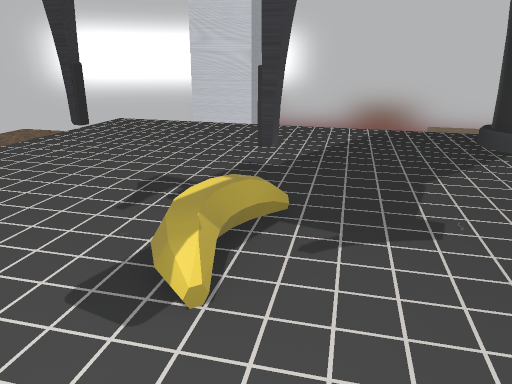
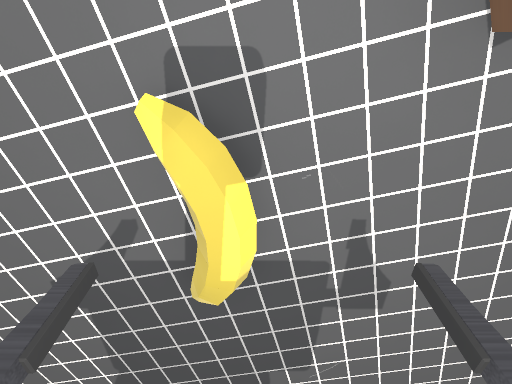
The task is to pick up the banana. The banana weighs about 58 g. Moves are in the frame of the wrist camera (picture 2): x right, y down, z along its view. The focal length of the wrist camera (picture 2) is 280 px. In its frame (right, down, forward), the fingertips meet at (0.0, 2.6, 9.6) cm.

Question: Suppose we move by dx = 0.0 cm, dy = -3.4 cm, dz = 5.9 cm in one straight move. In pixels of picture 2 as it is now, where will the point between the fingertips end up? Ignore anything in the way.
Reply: (255, 178)

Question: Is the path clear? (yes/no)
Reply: no

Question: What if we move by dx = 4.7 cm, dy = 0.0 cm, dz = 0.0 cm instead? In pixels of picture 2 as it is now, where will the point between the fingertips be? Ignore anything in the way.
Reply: (391, 268)

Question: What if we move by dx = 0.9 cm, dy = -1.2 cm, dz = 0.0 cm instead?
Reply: (280, 232)

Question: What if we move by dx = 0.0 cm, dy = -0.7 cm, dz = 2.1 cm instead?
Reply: (255, 237)

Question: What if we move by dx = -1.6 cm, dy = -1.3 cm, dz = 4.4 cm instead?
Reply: (222, 217)

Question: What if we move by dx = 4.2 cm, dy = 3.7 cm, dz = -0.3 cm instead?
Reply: (381, 382)

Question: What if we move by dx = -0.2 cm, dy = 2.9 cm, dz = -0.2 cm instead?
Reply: (247, 355)
